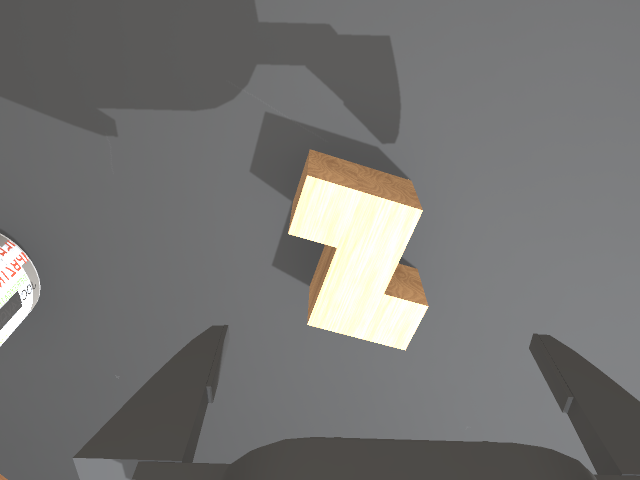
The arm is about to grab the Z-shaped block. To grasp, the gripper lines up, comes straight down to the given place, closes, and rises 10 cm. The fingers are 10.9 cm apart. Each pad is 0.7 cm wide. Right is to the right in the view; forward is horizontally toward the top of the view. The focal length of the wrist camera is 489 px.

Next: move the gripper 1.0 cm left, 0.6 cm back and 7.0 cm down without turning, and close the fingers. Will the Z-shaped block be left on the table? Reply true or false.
false

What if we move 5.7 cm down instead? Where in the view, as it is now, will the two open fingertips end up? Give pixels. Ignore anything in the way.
(251, 251) and (486, 257)

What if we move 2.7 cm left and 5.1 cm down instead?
(191, 258) and (431, 265)

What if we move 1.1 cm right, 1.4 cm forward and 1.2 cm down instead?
(262, 280) and (557, 288)

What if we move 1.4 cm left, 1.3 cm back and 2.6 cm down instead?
(209, 315) and (467, 322)

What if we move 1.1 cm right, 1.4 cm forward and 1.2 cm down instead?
(260, 282) and (556, 291)

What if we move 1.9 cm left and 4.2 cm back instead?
(190, 412) and (460, 420)

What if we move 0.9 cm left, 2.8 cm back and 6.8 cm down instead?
(240, 288) and (453, 294)

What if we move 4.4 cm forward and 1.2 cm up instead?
(209, 241) and (575, 252)
